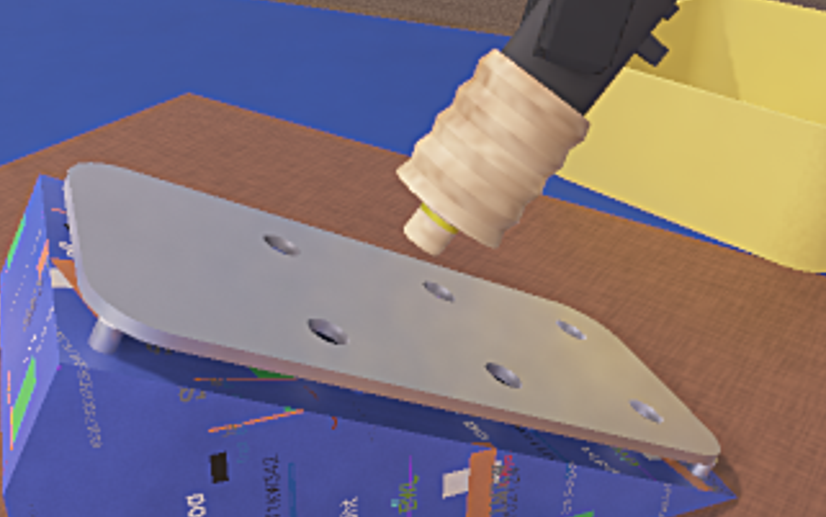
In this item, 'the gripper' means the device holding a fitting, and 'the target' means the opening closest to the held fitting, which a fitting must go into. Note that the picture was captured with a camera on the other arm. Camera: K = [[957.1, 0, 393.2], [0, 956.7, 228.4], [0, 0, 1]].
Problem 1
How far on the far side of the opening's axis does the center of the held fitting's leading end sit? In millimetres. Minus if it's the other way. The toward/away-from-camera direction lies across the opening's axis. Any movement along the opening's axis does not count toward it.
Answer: -9.5
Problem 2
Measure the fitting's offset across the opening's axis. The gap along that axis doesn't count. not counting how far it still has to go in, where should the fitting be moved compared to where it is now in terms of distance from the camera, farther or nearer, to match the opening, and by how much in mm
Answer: farther, 9.5 mm
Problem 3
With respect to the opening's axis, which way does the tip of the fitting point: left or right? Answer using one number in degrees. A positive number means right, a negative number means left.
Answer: -10
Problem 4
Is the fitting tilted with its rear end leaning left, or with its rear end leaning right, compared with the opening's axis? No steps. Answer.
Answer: Right
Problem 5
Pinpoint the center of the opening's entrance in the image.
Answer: (328,331)
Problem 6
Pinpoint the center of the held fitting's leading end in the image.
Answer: (420,242)
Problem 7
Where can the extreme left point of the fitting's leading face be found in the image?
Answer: (403,229)
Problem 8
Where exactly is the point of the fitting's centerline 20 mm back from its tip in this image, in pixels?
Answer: (487,157)
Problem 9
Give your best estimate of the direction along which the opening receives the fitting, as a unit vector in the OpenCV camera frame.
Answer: [-0.44, 0.85, 0.28]
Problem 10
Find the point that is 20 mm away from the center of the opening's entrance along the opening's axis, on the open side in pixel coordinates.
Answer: (371,248)
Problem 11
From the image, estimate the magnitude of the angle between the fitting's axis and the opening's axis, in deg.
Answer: 11°
